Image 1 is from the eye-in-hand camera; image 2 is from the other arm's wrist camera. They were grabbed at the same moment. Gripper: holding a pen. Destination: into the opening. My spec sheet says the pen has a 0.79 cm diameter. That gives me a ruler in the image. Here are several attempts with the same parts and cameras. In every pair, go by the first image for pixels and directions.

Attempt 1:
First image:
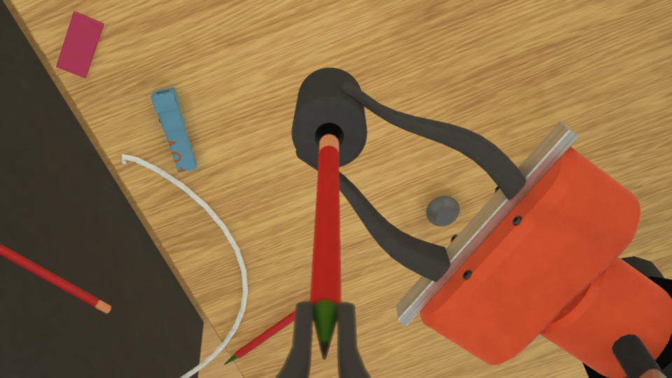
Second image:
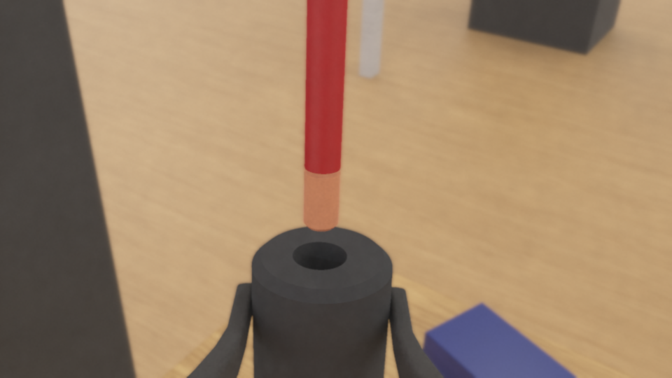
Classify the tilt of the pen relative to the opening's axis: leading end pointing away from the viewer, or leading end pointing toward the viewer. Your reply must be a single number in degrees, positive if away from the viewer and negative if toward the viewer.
0.0
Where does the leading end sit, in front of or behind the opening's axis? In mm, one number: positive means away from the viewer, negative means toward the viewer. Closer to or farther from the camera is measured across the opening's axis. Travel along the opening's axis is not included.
0.0

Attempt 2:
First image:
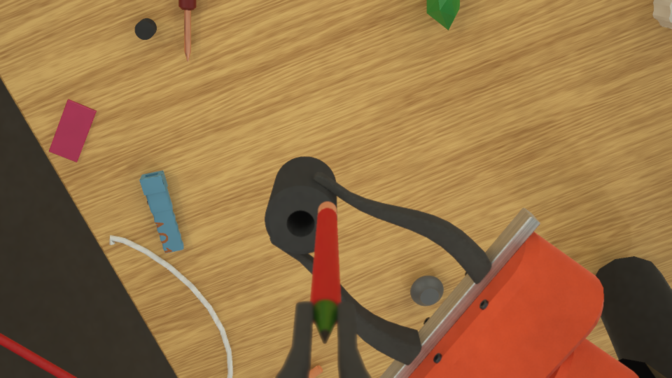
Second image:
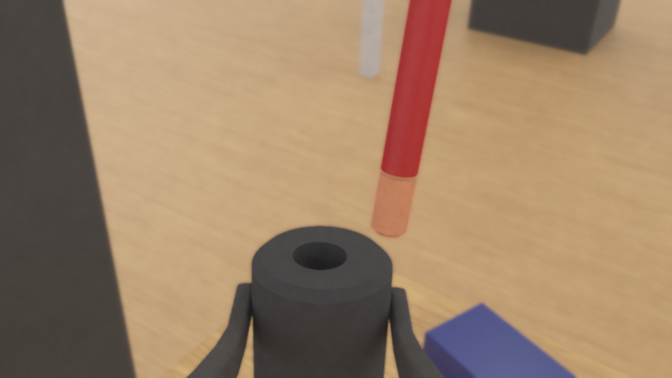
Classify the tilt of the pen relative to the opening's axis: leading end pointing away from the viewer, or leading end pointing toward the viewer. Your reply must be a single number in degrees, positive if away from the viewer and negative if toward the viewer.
7.2
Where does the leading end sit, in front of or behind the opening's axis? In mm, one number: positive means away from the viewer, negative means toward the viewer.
-10.3

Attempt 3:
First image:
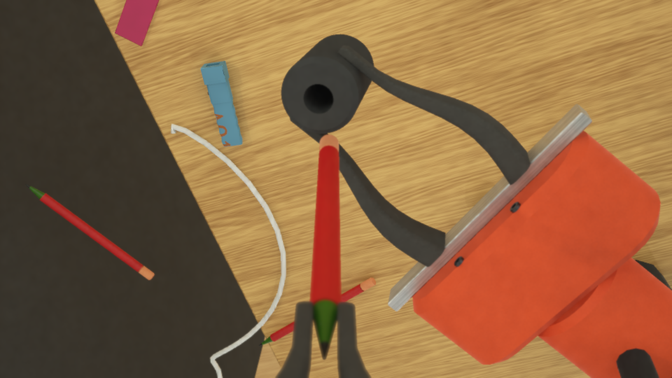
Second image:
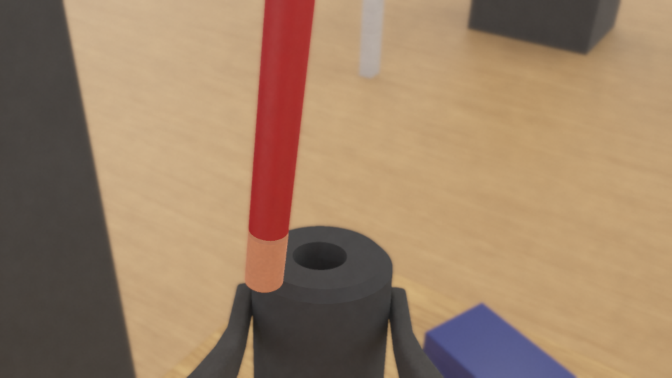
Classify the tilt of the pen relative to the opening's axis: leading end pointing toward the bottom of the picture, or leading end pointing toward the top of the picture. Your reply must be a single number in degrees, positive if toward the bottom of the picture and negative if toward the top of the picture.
-0.7
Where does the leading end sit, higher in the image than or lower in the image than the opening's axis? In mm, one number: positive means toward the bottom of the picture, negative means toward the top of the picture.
17.9

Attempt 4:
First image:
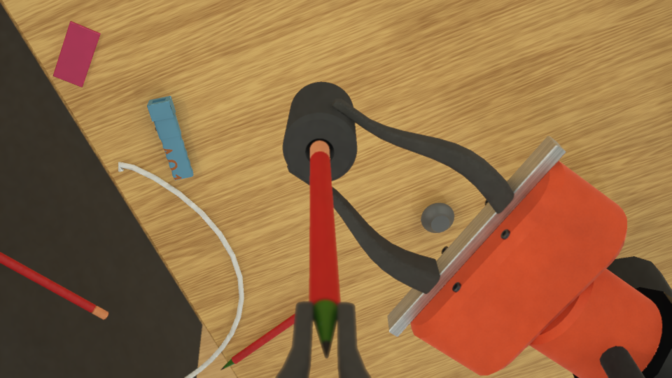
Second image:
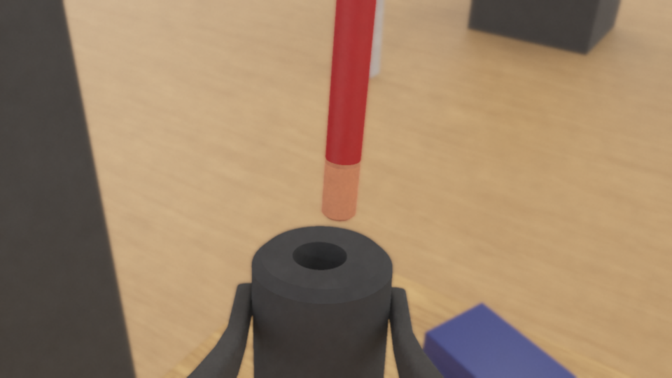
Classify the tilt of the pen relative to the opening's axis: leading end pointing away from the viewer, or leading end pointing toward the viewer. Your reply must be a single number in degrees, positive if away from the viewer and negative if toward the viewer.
1.4
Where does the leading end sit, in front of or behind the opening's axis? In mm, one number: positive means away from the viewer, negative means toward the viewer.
-4.7

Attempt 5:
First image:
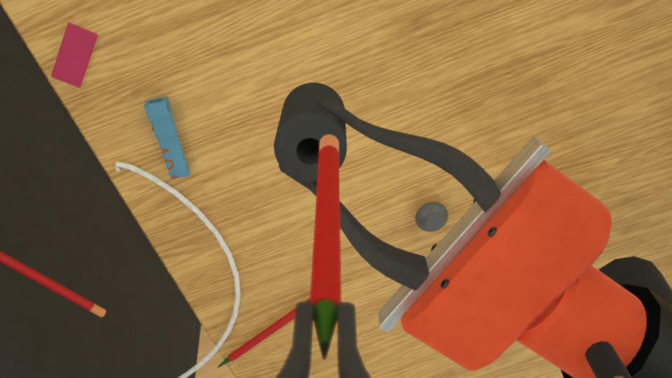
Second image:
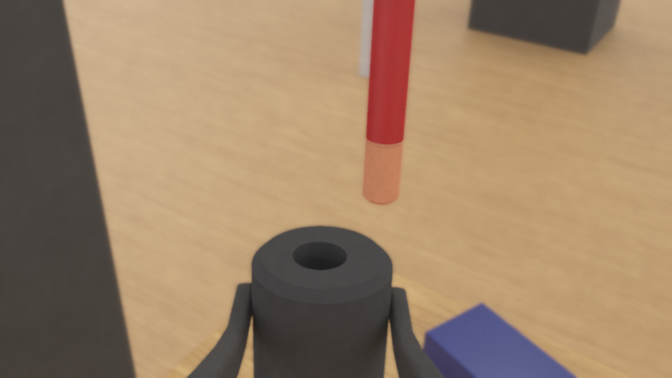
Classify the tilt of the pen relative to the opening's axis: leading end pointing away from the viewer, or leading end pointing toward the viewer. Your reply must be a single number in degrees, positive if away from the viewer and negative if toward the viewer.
0.0
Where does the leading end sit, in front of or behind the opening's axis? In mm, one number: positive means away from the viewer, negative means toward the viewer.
-10.0
